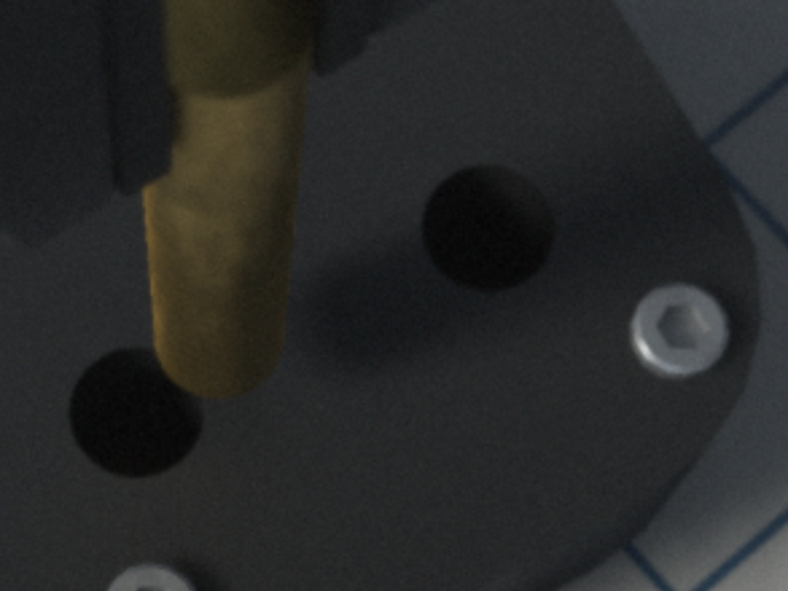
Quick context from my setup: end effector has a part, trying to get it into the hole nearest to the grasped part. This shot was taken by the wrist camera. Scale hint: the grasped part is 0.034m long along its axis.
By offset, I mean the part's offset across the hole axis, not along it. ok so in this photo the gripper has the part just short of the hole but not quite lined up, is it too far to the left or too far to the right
too far to the right
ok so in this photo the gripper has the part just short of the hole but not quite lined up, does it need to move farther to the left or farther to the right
farther to the left
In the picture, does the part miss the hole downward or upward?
It misses upward in the picture.
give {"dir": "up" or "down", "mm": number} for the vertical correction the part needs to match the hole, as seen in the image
{"dir": "down", "mm": 2}
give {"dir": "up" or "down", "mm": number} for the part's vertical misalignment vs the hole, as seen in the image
{"dir": "up", "mm": 2}
